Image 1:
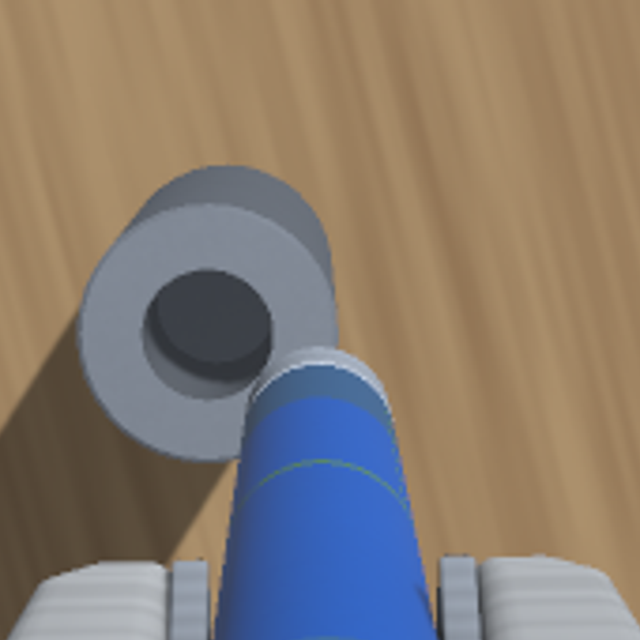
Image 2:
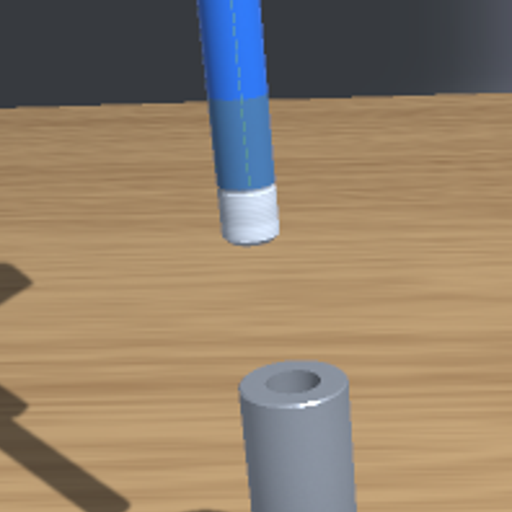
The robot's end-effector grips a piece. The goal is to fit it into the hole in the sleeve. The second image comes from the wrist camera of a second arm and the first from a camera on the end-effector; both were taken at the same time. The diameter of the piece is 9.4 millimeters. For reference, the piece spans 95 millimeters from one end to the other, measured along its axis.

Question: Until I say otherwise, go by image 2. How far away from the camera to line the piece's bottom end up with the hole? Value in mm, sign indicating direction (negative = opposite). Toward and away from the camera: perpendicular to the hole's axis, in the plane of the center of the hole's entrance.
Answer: 6.8

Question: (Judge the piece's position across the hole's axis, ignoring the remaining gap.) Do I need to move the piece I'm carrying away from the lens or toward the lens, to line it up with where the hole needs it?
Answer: I need to move it away from the lens.
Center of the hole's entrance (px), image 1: (207, 335)
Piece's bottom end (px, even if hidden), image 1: (318, 416)
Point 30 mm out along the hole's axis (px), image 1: (191, 390)
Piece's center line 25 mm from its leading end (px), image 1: (319, 483)
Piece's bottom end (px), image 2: (251, 239)
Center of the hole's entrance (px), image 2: (293, 381)
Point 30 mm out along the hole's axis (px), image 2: (279, 221)
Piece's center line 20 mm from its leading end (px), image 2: (239, 117)
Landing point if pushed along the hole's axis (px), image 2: (266, 400)
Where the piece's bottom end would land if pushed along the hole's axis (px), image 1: (316, 358)
